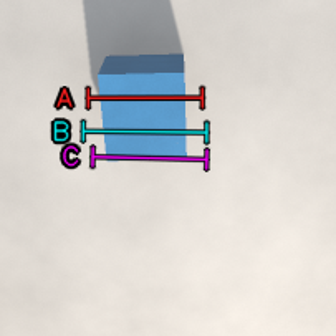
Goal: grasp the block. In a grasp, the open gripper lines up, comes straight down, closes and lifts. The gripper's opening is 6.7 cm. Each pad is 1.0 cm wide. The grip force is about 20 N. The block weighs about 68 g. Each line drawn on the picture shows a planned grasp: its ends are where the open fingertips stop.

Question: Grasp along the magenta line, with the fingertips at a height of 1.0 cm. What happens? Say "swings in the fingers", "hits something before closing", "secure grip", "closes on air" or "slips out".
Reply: closes on air
